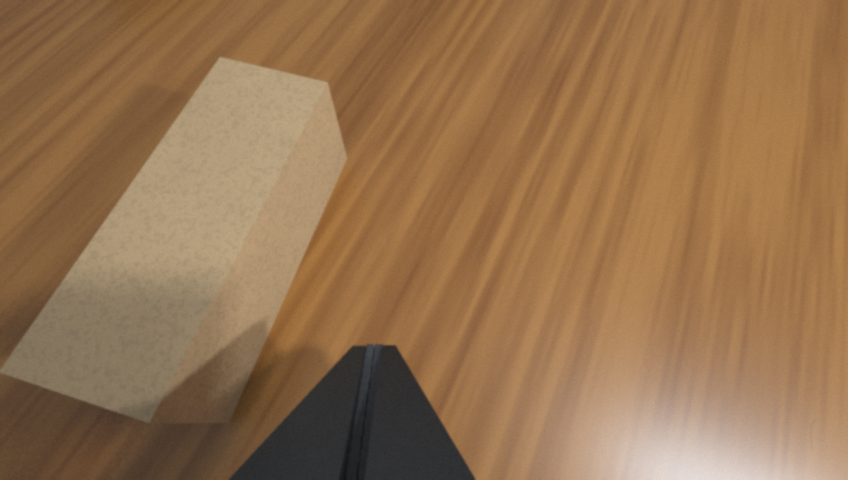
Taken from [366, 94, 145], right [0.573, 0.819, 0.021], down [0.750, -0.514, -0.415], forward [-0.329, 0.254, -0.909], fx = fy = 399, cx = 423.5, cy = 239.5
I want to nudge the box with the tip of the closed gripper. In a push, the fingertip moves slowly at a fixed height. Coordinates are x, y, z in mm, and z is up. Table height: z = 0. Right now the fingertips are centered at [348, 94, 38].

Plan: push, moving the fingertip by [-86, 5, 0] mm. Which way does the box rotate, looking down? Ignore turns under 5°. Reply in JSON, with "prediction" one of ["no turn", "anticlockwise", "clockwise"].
{"prediction": "anticlockwise"}

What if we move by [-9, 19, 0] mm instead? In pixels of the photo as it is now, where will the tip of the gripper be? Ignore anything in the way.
[417, 291]

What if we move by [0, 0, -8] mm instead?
[378, 366]

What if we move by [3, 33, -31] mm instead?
[468, 325]
